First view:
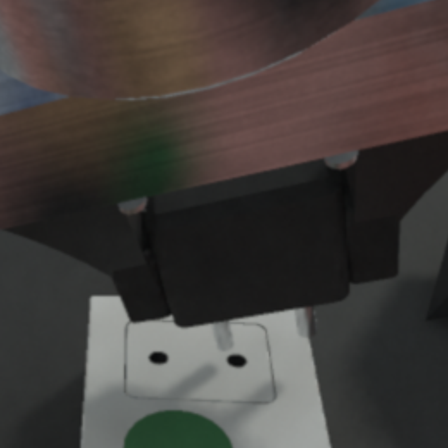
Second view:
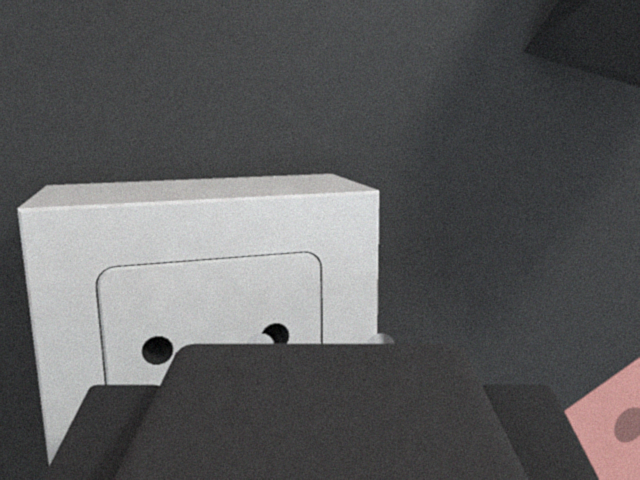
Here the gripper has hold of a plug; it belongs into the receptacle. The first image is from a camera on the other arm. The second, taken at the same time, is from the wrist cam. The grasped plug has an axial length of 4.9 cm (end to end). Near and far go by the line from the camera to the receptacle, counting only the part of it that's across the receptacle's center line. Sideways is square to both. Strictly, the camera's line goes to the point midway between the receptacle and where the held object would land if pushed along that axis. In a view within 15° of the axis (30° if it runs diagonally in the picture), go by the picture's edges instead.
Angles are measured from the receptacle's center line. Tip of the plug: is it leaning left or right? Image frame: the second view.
Right.
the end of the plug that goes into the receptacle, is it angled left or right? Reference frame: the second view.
right
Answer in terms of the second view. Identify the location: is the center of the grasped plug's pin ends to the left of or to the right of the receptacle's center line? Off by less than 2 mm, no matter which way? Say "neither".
Right
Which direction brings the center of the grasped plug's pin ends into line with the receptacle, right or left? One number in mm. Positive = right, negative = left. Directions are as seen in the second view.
-14.4
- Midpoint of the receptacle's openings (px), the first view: (197, 359)
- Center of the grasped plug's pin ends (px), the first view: (265, 339)
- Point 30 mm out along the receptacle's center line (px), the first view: (211, 261)
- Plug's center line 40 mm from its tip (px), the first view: (242, 209)
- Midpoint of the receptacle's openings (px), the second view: (218, 343)
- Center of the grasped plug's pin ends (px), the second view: (320, 344)
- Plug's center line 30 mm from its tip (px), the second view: (320, 471)
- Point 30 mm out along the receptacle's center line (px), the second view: (248, 441)
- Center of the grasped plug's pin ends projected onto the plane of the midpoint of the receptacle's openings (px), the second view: (309, 329)
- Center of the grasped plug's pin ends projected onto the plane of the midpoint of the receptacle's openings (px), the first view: (261, 359)
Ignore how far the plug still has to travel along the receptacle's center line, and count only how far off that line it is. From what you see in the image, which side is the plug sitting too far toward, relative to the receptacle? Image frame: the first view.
The right
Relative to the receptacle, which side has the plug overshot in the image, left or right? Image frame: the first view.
Right
